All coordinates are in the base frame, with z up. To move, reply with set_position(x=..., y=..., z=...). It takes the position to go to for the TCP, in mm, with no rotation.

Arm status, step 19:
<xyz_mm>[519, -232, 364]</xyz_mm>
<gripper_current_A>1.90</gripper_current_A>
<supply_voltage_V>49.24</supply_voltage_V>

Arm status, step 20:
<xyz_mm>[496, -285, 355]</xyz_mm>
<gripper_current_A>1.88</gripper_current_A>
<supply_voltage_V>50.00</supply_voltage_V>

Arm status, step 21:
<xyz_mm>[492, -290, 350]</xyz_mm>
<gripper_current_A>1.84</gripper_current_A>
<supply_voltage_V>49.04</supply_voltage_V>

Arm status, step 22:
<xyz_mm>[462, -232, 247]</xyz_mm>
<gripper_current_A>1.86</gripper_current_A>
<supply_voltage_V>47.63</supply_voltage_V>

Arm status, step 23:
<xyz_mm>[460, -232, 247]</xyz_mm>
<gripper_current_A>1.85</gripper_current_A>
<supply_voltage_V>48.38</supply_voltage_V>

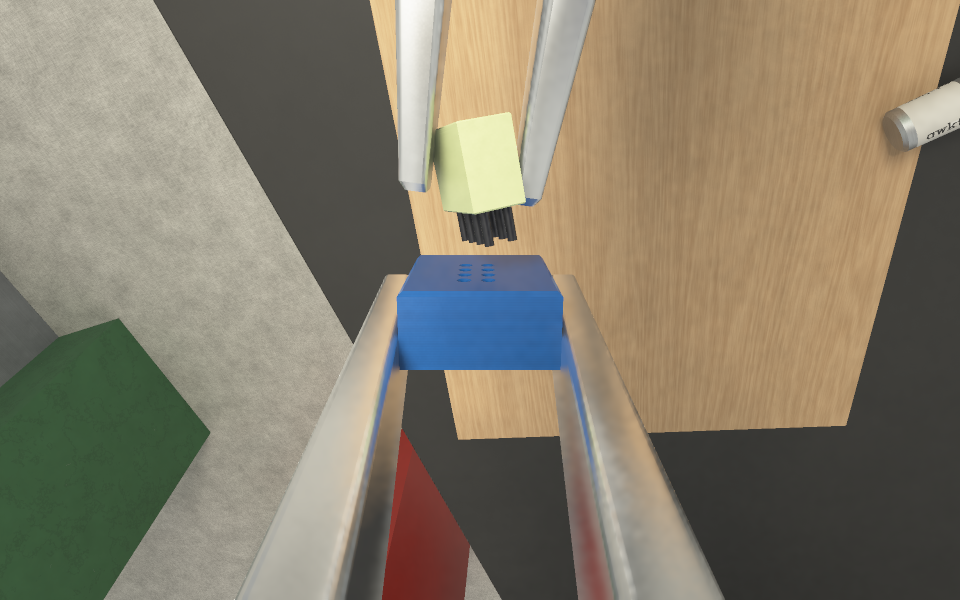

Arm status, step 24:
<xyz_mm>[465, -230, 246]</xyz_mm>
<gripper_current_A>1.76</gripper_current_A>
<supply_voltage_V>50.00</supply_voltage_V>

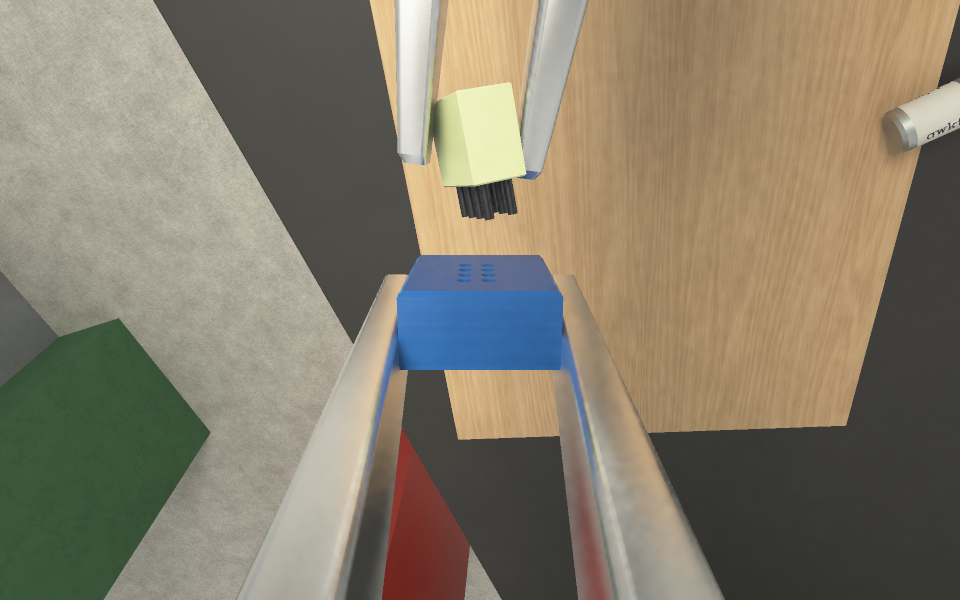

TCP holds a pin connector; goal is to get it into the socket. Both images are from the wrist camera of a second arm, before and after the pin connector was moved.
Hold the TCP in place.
set_position(x=465, y=-230, z=246)
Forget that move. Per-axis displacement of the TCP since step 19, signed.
[-54, 2, -118]
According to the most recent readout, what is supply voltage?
50.00 V
